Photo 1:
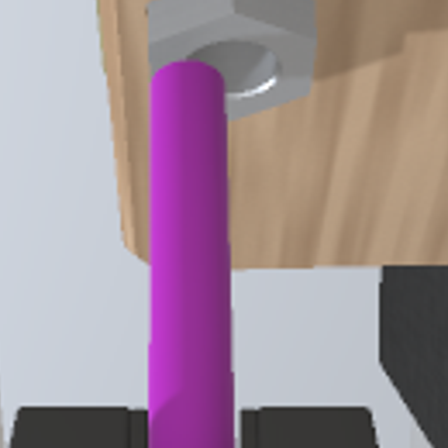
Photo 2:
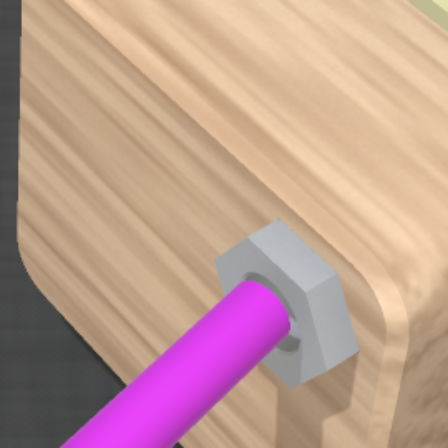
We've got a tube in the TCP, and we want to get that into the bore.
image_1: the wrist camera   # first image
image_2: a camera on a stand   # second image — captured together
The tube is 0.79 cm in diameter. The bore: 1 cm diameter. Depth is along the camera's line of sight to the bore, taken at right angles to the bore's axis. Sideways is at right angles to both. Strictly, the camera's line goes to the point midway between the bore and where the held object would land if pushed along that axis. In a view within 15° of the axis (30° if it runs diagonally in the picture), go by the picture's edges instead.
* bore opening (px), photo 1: (231, 70)
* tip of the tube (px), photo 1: (188, 88)
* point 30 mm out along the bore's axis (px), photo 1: (241, 330)
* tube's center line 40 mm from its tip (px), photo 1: (191, 410)
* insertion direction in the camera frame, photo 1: [-0.03, -0.96, 0.29]
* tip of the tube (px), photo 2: (262, 310)
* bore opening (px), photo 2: (269, 313)
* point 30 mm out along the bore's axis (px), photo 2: (63, 438)
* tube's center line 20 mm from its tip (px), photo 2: (151, 414)
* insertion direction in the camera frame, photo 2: [0.81, -0.34, 0.48]
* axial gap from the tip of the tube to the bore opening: 3.2 mm
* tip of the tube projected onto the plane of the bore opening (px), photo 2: (283, 297)
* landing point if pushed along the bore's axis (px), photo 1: (187, 61)
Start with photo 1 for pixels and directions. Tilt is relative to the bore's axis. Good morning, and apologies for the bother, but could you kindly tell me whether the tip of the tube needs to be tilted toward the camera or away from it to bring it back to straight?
Toward
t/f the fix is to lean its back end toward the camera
false
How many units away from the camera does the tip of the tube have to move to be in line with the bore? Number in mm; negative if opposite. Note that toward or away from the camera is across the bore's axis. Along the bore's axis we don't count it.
1.9
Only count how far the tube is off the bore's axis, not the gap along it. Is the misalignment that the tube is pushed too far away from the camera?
No
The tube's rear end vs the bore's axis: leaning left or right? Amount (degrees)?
left, 0.6 degrees
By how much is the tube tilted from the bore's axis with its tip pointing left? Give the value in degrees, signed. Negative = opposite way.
-0.6
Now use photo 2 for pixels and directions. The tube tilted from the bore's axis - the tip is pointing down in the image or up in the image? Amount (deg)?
up, 9.7 degrees
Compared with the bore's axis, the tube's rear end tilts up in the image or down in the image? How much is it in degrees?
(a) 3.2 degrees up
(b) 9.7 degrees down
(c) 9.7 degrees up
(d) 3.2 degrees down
b
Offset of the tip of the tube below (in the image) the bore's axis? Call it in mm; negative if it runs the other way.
-0.7
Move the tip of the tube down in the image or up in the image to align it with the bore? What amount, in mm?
down, 0.7 mm
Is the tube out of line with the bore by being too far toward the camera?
Yes
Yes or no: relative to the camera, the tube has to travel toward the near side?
No
